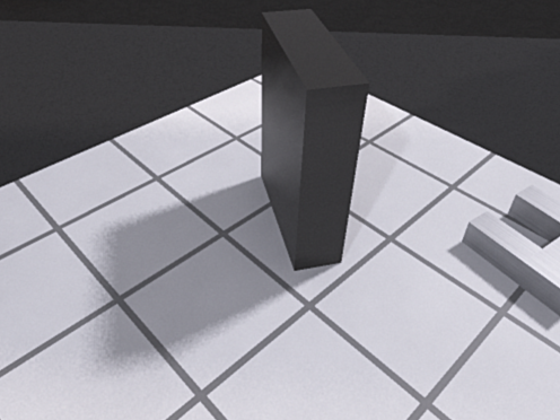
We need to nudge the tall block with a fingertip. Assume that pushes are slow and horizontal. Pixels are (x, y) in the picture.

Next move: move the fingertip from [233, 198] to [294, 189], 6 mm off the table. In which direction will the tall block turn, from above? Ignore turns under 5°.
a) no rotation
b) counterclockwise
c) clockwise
c
